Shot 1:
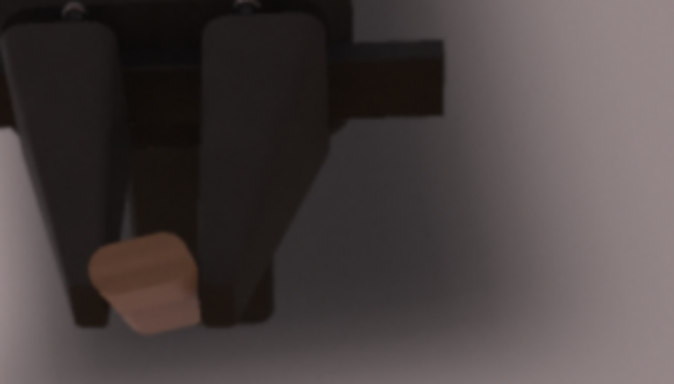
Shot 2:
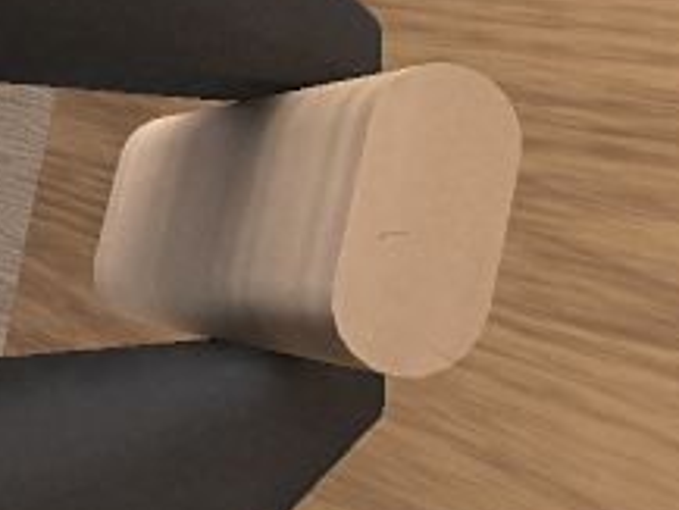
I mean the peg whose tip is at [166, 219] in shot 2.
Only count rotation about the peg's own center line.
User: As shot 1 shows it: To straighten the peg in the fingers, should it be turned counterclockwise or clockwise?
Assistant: clockwise
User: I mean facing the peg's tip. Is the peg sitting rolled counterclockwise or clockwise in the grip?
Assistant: counterclockwise
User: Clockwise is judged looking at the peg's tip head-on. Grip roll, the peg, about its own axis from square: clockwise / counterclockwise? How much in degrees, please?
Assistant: counterclockwise, 13°
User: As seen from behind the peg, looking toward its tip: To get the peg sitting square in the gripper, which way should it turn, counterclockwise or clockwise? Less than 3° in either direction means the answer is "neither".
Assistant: counterclockwise
